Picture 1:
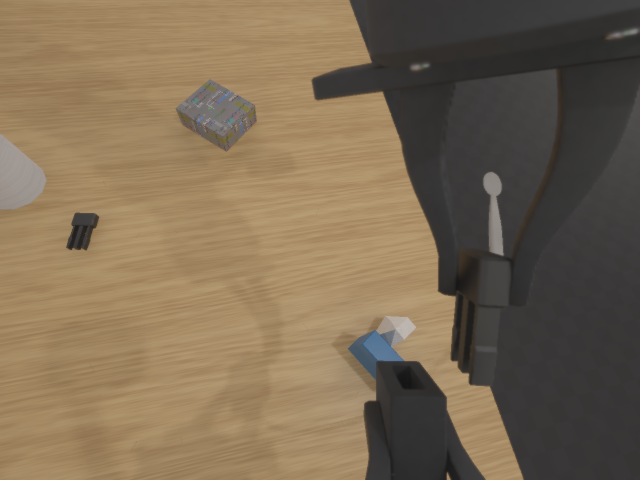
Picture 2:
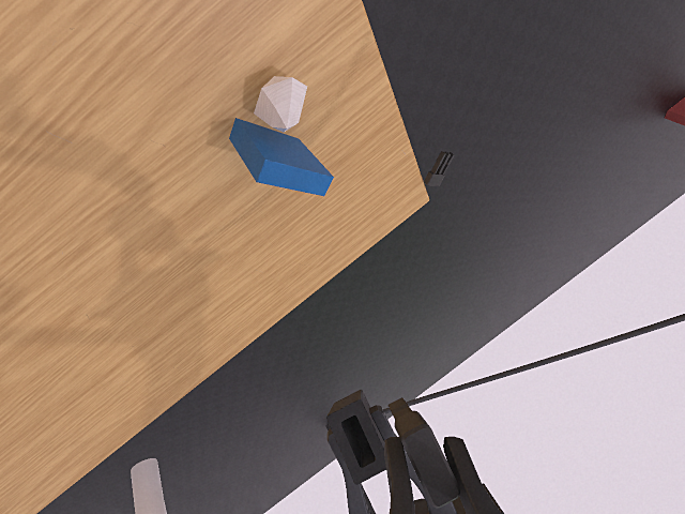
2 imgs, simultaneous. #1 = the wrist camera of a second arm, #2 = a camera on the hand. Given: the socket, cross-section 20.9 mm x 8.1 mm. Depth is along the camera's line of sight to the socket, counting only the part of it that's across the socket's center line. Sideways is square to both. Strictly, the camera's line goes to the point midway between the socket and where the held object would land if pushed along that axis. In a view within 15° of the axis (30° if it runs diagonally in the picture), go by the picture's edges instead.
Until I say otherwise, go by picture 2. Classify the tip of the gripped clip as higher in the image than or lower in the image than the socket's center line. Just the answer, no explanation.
higher
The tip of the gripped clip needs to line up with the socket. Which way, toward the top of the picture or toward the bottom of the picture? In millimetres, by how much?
down, 9 mm
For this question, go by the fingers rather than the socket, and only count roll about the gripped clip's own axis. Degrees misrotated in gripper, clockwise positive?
-25°
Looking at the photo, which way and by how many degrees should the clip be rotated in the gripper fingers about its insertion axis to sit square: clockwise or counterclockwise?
clockwise, 25°
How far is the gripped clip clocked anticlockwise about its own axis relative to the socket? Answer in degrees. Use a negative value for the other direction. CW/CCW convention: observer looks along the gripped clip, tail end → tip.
-1
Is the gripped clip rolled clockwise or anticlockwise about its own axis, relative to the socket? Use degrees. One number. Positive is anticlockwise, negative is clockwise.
-1
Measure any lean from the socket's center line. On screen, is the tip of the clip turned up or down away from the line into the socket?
up
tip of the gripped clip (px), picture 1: (469, 371)
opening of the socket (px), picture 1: (406, 376)
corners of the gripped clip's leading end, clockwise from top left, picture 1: (449, 358), (469, 359), (493, 386), (470, 385)
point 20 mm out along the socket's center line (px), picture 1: (406, 322)
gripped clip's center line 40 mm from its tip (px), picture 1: (479, 265)
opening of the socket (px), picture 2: (358, 441)
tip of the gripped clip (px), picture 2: (404, 420)
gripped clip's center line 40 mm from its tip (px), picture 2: (427, 460)
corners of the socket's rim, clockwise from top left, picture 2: (340, 422), (355, 414), (376, 460), (360, 468)
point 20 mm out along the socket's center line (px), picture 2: (356, 455)
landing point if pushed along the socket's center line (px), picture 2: (403, 419)
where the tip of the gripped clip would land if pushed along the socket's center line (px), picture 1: (469, 378)
